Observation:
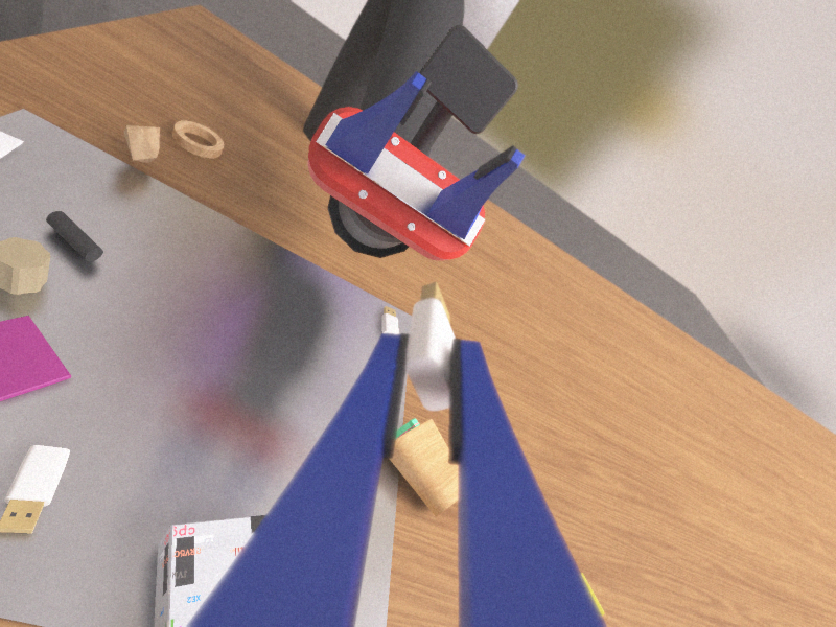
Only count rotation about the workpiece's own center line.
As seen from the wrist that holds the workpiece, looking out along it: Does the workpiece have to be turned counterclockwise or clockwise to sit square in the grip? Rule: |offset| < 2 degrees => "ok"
clockwise
